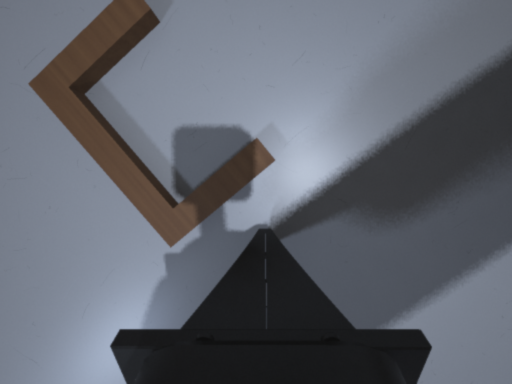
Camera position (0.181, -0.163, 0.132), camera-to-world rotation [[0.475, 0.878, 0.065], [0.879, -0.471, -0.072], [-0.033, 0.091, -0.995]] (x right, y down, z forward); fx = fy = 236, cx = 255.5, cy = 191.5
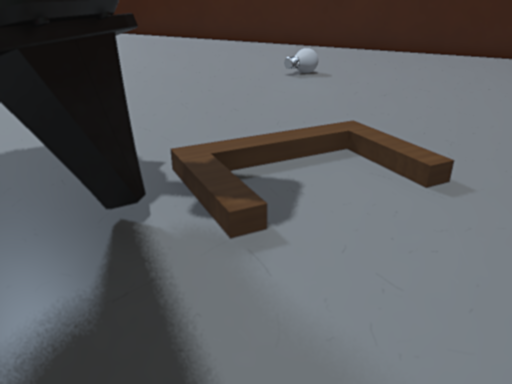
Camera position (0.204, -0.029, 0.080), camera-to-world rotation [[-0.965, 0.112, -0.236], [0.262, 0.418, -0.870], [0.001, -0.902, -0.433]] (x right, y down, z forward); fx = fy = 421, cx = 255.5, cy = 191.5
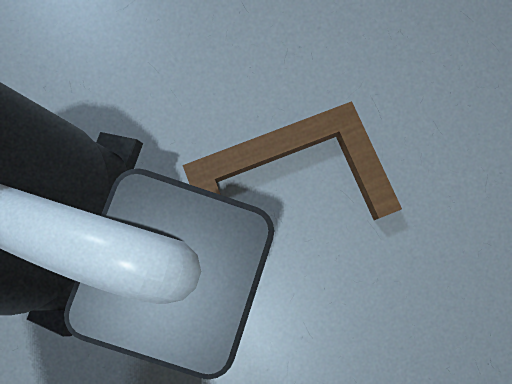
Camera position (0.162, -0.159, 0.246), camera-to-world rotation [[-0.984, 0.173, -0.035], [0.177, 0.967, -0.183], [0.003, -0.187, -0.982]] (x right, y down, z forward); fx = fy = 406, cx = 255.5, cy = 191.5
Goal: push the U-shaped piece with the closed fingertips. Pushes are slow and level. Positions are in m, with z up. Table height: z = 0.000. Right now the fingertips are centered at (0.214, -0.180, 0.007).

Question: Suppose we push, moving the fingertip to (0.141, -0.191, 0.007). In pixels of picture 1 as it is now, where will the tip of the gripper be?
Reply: (180, 129)

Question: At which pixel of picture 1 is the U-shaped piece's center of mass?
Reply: (142, 136)

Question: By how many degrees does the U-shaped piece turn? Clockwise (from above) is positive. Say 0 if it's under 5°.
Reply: -16

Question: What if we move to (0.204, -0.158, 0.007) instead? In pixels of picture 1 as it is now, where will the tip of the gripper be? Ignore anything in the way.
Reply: (292, 203)

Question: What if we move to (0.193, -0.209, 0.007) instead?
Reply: (201, 230)
